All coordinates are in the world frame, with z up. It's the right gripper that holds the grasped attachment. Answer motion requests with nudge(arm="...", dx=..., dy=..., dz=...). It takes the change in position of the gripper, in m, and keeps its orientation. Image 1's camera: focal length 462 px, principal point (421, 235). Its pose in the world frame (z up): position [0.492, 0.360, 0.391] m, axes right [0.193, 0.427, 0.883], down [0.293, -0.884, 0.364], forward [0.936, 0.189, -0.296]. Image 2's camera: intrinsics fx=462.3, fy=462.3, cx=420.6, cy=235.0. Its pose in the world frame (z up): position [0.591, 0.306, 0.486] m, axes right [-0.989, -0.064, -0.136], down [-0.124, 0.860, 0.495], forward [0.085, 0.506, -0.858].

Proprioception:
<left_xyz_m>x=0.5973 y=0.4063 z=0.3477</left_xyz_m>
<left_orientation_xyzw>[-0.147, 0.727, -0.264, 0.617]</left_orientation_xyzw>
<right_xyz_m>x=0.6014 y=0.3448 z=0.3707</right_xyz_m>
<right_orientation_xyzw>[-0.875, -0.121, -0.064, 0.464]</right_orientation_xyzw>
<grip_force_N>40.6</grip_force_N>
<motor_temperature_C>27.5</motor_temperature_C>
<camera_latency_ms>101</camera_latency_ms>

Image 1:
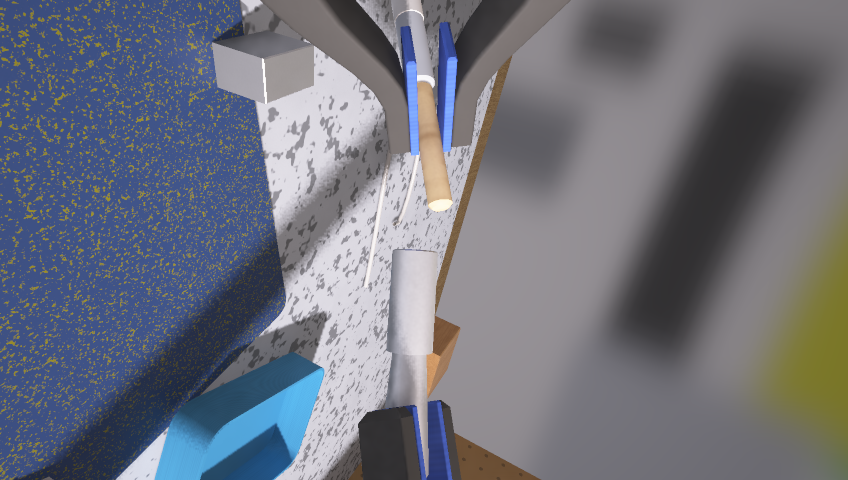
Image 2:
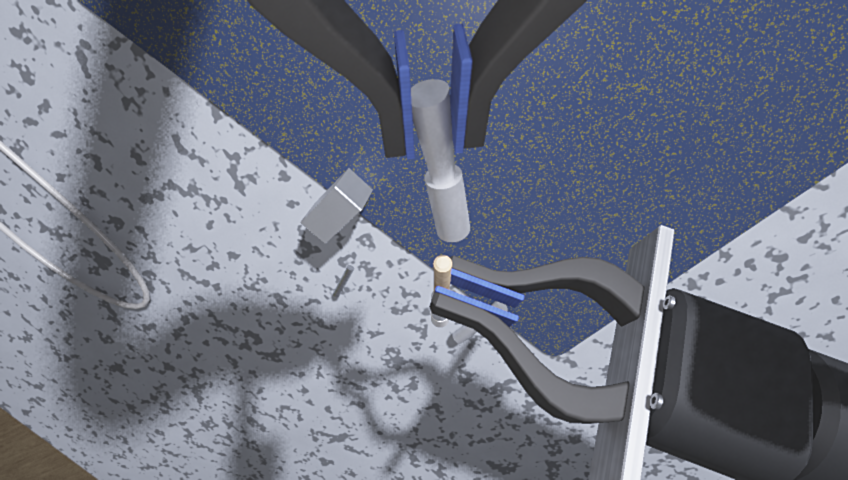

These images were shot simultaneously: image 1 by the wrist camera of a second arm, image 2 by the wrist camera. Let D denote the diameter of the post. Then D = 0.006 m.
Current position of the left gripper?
x=0.5973 y=0.4063 z=0.3477
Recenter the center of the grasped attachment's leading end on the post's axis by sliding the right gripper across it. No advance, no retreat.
nudge(arm="right", dx=0.0022, dy=0.0041, dz=0.0061)
